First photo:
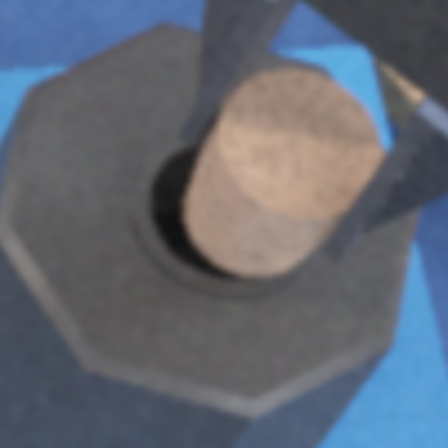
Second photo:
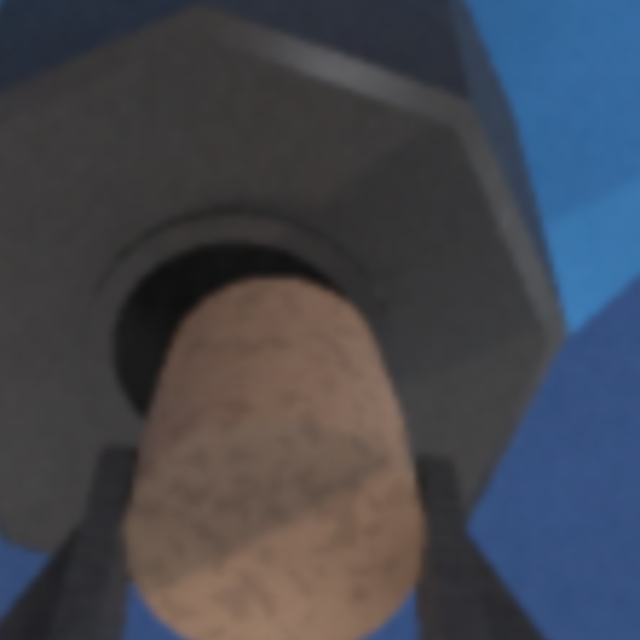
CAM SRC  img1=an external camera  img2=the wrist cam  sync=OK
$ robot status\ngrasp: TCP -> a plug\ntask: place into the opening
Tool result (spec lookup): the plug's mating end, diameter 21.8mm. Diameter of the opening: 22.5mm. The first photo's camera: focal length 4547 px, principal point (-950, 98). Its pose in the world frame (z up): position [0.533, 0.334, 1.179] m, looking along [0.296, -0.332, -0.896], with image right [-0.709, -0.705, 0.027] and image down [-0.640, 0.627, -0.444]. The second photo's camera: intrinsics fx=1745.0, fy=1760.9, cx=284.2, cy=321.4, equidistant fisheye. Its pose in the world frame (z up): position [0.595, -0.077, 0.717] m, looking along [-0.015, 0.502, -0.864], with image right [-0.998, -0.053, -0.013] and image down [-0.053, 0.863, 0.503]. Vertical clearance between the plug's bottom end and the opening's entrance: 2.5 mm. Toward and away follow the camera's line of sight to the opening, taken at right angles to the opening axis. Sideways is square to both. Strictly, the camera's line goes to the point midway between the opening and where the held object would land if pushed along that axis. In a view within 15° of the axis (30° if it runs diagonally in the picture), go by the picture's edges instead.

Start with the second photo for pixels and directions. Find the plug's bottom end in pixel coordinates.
(274, 371)
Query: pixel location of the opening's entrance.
(237, 354)
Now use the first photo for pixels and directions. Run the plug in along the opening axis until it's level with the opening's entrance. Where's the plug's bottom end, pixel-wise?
(244, 225)
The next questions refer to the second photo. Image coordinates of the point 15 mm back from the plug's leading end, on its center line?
(274, 468)
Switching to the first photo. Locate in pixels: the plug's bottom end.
(248, 218)
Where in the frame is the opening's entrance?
(226, 210)
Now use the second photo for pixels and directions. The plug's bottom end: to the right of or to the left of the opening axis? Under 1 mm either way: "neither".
Right
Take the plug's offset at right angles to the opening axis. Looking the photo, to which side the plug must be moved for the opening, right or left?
Left
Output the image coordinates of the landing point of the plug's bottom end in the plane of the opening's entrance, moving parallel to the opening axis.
(274, 356)
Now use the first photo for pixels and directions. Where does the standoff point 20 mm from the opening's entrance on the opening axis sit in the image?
(262, 150)
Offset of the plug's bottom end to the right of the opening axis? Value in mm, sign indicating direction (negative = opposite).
3.3
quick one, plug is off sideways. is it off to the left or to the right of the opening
to the right
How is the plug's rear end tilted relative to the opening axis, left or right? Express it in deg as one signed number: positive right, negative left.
1.2
